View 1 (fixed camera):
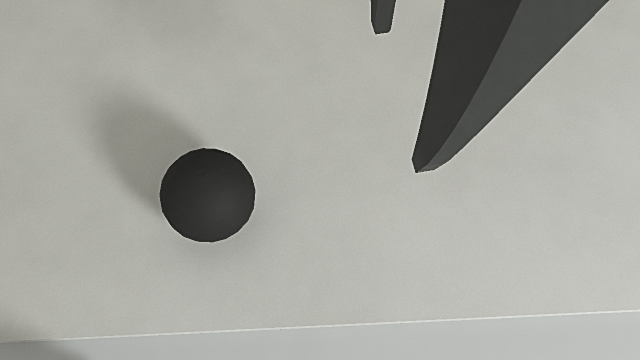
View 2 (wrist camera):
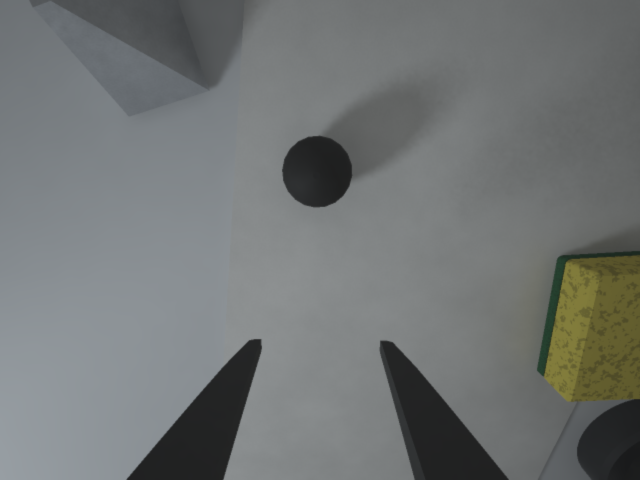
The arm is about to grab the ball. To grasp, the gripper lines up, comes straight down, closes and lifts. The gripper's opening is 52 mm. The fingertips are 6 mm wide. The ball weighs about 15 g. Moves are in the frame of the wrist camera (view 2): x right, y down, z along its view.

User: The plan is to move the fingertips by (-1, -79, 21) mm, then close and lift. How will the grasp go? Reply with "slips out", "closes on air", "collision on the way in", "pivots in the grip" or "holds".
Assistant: holds

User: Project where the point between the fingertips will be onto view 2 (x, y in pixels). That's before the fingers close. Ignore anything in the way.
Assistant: (319, 175)

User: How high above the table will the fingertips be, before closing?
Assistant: 20 mm
